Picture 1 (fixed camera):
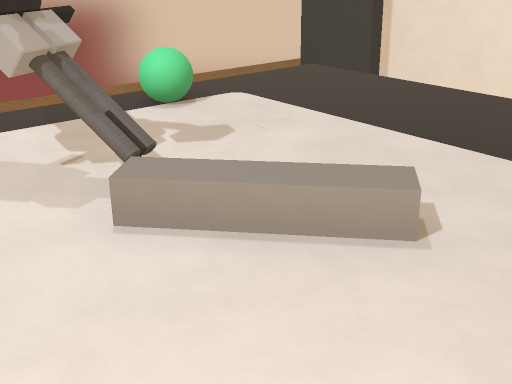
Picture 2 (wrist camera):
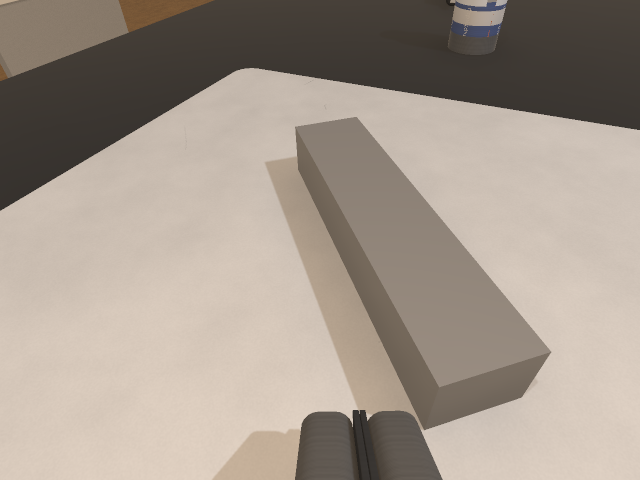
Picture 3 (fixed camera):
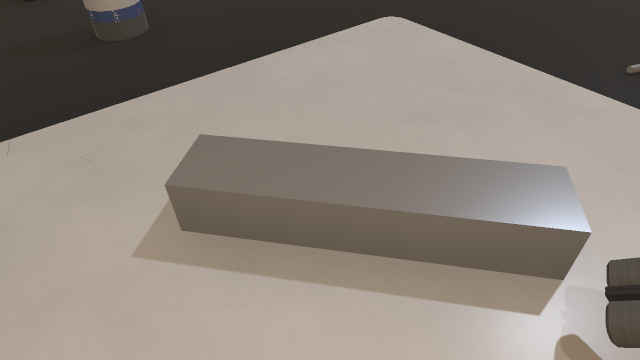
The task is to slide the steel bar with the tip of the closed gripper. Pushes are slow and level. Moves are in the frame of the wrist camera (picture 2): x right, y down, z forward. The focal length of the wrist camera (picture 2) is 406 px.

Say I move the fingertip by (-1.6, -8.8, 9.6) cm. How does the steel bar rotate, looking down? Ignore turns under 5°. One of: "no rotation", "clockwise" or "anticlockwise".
no rotation

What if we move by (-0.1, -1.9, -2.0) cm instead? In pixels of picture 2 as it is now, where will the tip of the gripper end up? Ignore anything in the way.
(363, 383)
